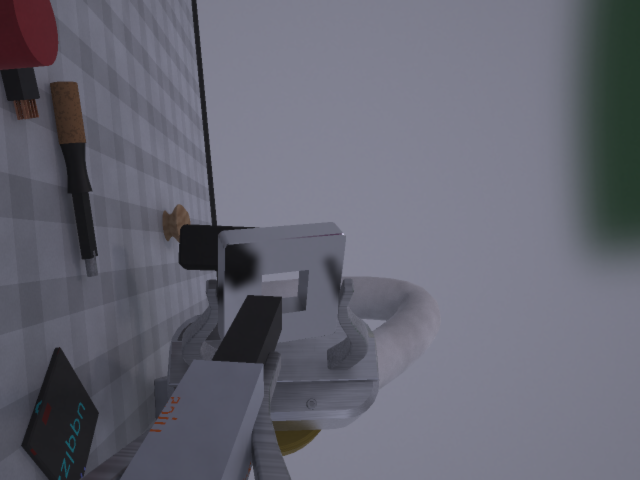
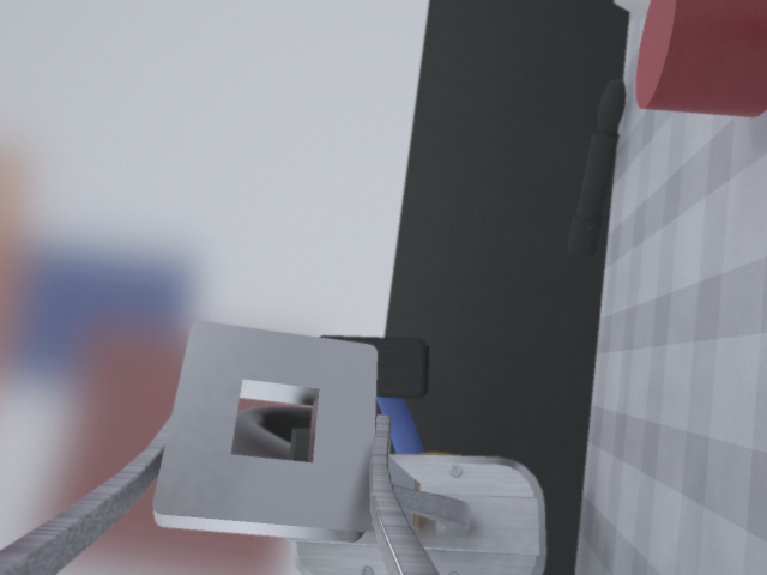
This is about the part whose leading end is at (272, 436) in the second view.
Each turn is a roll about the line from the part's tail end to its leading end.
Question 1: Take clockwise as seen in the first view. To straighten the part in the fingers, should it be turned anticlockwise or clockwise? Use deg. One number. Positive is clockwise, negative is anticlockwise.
-2

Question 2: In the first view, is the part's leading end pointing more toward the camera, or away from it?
Toward

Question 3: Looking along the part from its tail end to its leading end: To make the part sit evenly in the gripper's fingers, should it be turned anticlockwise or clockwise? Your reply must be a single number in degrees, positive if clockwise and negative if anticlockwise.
2
